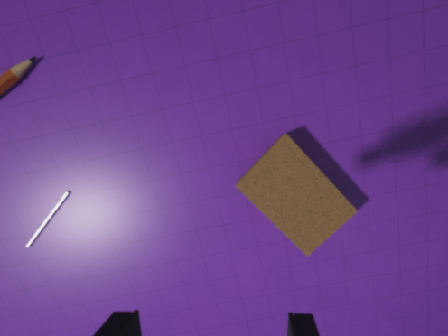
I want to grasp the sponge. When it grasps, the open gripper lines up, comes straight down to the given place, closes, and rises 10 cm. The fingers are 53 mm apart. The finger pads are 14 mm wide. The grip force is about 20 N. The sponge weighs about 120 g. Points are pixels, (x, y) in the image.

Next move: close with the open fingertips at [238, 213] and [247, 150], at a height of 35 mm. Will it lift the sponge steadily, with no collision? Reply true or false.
false
